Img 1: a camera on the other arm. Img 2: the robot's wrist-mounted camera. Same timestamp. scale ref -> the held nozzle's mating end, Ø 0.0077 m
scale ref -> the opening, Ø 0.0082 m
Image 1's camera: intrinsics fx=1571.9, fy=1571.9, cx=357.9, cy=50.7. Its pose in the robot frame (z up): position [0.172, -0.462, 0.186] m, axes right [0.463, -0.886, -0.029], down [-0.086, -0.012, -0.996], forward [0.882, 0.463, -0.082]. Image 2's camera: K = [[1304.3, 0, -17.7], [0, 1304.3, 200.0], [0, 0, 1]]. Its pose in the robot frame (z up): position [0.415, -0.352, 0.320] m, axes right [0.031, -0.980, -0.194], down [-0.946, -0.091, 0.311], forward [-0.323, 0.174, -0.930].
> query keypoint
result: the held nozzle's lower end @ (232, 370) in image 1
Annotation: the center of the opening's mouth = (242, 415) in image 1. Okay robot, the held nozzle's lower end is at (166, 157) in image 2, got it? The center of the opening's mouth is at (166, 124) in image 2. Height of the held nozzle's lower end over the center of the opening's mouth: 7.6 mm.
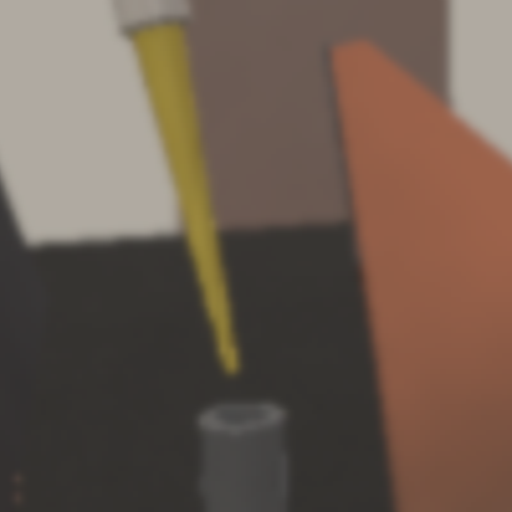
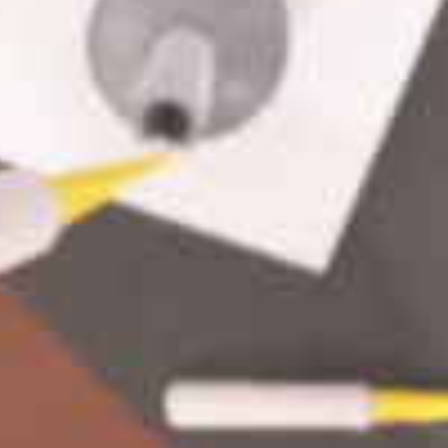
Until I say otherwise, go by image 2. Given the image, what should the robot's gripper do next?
Swing the held nozzle's rear end 18 degrees right and 4 degrees away from the camera, pivoting on its tip. Move the held nozzle 1 mm left and 3 mm towards the camera. Then guide it straight in.
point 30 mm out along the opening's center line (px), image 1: (235, 209)
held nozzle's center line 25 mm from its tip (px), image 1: (193, 198)
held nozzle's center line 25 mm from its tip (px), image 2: (104, 180)
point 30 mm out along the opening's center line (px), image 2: (153, 179)
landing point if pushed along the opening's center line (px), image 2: (169, 144)
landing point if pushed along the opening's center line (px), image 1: (234, 422)

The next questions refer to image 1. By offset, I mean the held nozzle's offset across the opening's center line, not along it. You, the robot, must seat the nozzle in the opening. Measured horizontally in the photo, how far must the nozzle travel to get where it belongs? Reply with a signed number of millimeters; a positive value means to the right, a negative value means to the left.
+1 mm
